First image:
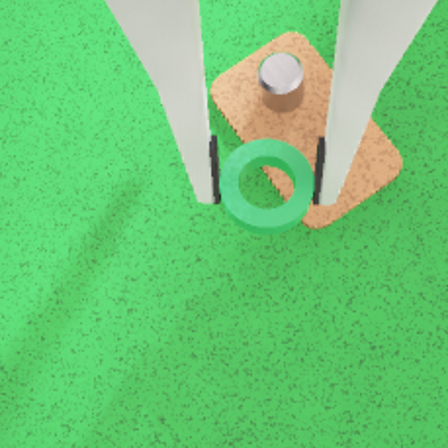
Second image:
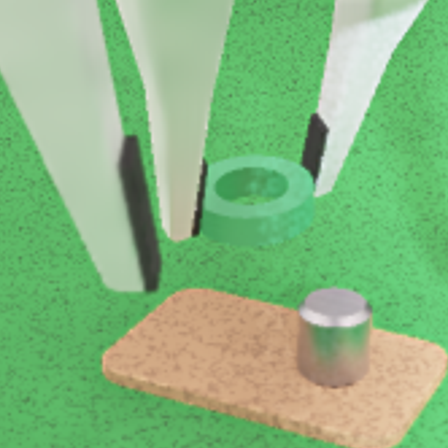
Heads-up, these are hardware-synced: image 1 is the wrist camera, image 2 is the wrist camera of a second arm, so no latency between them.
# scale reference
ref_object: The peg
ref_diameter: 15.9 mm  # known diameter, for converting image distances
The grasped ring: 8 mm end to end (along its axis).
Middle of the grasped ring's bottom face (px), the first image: (266, 191)
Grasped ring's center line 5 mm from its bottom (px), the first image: (266, 185)
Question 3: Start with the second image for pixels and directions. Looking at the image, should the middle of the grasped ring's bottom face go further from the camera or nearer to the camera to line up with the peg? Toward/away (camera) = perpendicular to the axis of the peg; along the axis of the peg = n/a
Nearer
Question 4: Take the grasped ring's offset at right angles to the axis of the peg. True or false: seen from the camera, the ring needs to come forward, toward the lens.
True
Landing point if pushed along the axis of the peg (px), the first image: (267, 193)
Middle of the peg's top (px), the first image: (280, 70)
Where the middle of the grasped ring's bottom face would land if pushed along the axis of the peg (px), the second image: (253, 221)
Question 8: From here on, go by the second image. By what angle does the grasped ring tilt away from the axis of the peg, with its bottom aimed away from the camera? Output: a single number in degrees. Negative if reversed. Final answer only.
6
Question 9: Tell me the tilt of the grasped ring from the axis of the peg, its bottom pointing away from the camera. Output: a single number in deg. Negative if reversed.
6
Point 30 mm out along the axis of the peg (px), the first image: (273, 16)
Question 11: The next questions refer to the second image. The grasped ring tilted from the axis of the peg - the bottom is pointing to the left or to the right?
Right
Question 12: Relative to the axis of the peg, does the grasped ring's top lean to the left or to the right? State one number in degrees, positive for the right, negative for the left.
-2
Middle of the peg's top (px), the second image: (335, 302)
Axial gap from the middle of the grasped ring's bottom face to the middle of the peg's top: 2 mm
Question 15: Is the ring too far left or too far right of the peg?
left
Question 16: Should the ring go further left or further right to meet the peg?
right
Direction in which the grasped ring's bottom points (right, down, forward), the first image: [0.02, 0.30, 0.95]
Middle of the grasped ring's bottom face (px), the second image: (253, 214)
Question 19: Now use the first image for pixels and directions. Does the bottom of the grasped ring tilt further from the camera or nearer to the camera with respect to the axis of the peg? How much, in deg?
3° nearer
